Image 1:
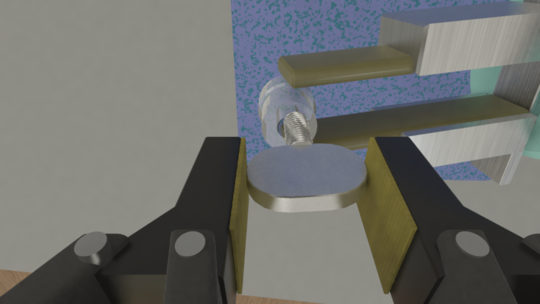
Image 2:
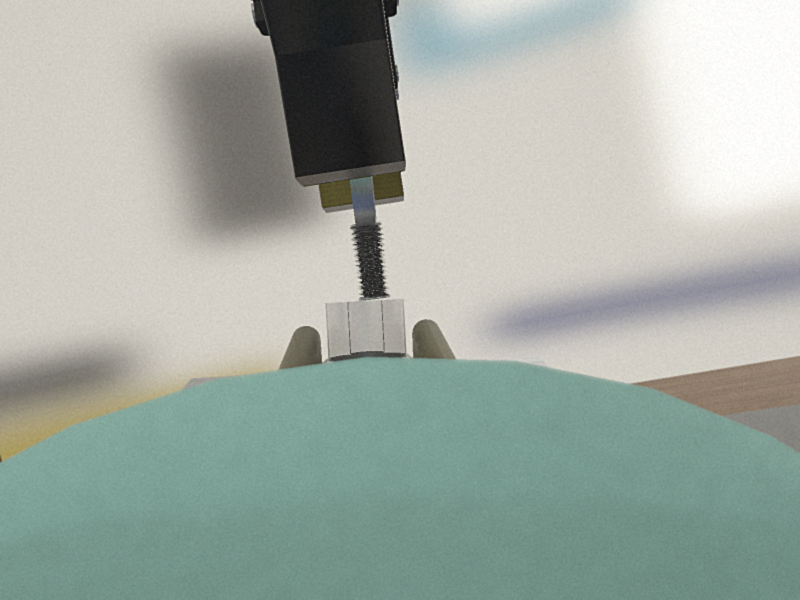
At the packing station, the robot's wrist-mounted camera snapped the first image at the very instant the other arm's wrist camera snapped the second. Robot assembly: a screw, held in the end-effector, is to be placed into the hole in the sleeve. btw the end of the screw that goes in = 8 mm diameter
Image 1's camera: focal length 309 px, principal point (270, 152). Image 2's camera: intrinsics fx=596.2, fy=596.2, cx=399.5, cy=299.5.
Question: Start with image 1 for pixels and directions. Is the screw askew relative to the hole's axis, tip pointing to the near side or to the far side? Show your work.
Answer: Tip at (295, 121)
30 mm back along its center line: (306, 179)
If it were straight, that would be at (303, 173)
The difference has a component of 6.4 px to the far side
At about 3.23 px/mm, that's 6.4 / 3.23 = 2.0 mm
Its tail end leans asin(2.0 / 30) = 4° that way, so its tip points to the near side
=> Near side

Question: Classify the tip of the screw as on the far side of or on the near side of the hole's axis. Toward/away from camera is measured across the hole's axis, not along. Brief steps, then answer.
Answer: Image 1: tip at (295, 121), hole at (289, 127)
Image 2: tip at (374, 298), hole at (364, 300)
Let g be the gap along the axis, d the offset away from image 1's camera, and s the offset to the right in image 1
s ≈ 2.2 mm
In image 1 it looks -1.8 mm out along the axis: 0.45 g + 0.89 d - 0.02 s = -1.8
In image 2 it looks 0.4 mm out along the axis: 1.0 g - 0.01 s = 0.4
Solving: g = 0.4 mm, d = -2.2 mm
=> Near side

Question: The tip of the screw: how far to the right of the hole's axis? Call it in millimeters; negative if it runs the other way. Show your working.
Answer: Tip at (295, 121), hole at (289, 127)
Gap along the axis ≈ 0.4 mm
Pushed straight in, it lands at (295, 121)
Its miss has a component of 6.7 px right
Scale that way ≈ 2.99 px/mm
Offset = 6.7 / 2.99 = 2.2 mm
=> +2.2
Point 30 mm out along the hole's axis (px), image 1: (295, 180)
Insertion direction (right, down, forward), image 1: [0.00, -0.52, 0.86]
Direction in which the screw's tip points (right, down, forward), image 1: [-0.03, -0.57, 0.82]
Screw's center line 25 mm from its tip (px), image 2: (362, 193)
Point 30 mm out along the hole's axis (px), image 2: (358, 175)
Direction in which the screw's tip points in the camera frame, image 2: [0.11, 0.99, 0.04]
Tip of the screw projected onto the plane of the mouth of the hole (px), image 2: (374, 300)

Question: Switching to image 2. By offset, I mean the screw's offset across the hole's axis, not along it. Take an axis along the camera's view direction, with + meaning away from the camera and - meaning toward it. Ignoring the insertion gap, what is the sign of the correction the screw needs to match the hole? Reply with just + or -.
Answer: +

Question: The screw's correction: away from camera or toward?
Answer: Away from the camera.
